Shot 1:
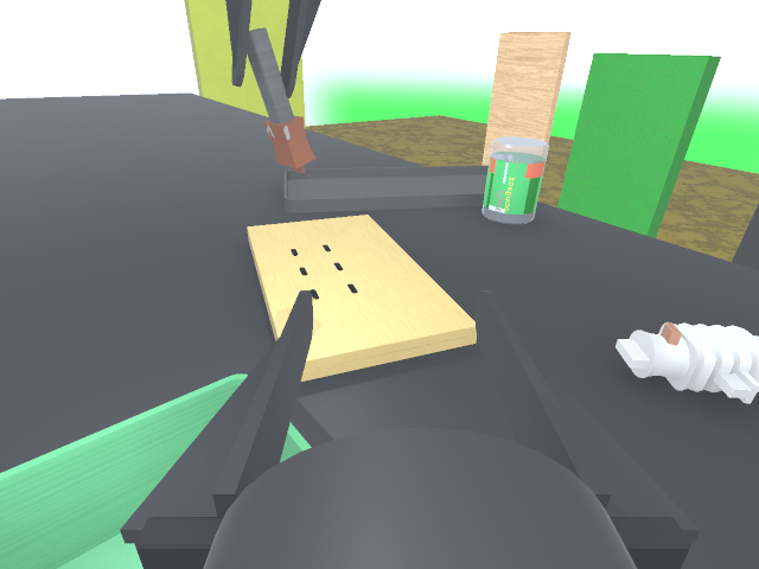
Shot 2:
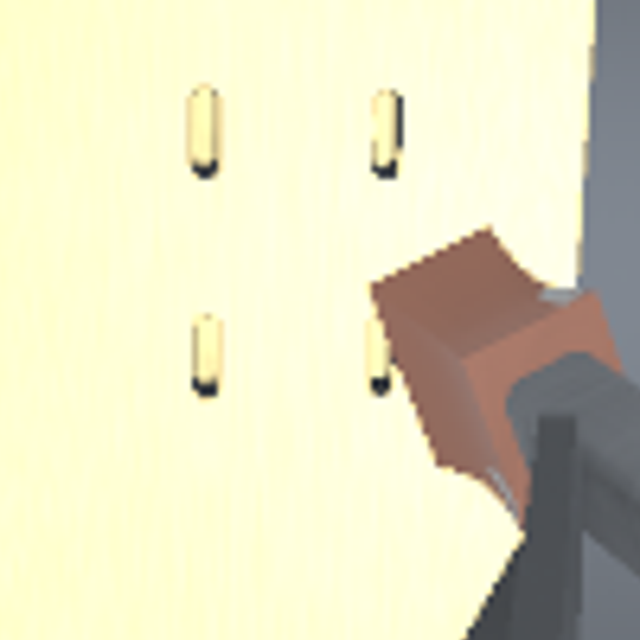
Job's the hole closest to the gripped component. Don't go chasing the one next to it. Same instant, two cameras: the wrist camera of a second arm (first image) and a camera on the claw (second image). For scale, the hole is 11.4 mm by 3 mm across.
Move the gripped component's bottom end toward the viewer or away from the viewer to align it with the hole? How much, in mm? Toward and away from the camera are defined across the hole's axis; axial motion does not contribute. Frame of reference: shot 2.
Toward, 1.7 mm
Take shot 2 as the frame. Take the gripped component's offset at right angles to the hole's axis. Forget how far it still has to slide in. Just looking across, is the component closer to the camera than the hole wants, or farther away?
farther away
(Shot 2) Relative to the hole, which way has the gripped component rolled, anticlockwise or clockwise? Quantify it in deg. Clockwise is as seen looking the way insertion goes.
Anticlockwise, 21.5°
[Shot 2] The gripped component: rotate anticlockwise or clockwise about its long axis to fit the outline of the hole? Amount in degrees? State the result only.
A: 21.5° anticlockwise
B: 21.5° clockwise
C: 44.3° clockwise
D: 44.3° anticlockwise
B
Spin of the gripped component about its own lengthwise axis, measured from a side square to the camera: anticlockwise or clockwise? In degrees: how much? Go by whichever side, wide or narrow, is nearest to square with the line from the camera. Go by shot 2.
Clockwise, 28.9°
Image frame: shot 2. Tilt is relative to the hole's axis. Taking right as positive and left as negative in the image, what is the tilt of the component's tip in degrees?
-15.1°
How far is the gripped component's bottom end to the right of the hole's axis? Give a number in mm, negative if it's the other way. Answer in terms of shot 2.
-2.9
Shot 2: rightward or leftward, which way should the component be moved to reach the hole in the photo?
rightward
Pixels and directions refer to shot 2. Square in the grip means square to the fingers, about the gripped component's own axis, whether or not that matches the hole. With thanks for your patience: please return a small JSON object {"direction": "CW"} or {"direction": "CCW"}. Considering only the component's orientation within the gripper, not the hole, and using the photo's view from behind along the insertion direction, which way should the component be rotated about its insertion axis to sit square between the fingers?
{"direction": "CW"}
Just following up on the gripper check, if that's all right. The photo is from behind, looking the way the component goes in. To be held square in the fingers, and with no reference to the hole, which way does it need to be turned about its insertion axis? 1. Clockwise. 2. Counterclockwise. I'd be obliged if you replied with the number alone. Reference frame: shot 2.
1
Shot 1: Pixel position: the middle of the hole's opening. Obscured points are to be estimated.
x=303, y=271
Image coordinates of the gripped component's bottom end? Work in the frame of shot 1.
x=299, y=171
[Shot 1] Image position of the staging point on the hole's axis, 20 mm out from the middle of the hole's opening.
x=301, y=242
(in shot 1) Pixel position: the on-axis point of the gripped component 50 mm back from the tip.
x=268, y=78
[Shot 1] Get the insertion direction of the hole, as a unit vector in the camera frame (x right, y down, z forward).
[-0.03, 0.88, 0.48]
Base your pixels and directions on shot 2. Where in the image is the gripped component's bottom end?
x=437, y=329
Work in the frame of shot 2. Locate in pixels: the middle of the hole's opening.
x=387, y=135
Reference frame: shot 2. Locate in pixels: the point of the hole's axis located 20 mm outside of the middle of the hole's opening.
x=406, y=180
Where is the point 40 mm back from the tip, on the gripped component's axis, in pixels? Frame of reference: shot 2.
x=623, y=469
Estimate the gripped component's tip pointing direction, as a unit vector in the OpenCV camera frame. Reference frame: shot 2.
[-0.48, -0.32, 0.82]
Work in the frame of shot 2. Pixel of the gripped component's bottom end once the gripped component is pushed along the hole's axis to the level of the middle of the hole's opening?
x=371, y=154
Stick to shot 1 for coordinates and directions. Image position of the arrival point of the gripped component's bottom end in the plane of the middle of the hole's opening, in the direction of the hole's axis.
x=305, y=269
